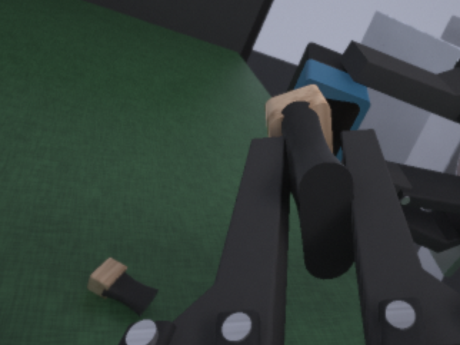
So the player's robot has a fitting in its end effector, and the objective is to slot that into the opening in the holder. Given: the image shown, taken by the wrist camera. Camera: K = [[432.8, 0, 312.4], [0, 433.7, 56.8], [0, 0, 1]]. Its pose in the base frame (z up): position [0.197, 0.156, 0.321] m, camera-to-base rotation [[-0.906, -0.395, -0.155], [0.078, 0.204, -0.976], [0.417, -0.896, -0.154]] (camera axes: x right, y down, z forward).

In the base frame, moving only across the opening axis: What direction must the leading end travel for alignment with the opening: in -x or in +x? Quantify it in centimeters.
1.02 cm -x

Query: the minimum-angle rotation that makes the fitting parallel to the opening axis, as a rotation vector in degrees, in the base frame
[-12, -1, -7]

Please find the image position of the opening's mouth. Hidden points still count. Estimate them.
(319, 130)

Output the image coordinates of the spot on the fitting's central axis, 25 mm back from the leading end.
(306, 161)

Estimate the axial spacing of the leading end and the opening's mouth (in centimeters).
0.50

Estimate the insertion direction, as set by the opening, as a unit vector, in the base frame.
[0.00, -0.98, 0.21]

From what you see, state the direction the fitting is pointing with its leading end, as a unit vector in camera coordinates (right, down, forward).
[-0.19, -0.25, 0.95]

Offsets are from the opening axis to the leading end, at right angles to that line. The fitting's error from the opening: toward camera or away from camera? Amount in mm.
Toward camera, 4.7 mm.

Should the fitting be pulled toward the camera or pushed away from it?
pushed

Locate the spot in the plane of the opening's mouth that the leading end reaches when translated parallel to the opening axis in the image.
(294, 118)

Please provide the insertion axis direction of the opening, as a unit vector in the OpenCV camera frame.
[0.01, -0.39, 0.92]

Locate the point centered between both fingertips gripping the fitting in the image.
(315, 158)

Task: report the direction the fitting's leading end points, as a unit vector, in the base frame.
[0.12, -0.99, 0.00]

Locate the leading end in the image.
(293, 125)

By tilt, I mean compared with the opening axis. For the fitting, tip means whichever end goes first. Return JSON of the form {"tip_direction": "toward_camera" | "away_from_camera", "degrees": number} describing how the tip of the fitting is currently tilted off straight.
{"tip_direction": "away_from_camera", "degrees": 9}

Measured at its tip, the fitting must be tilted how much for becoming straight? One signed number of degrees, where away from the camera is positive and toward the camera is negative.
-9°

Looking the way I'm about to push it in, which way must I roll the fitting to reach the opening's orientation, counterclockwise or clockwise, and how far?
Clockwise, 26°.

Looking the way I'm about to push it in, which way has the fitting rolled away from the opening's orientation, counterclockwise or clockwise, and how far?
Counterclockwise, 26°.

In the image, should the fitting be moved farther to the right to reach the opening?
Yes

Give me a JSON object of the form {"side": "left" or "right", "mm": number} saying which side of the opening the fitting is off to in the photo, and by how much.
{"side": "left", "mm": 9.1}

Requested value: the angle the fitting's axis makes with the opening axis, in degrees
14
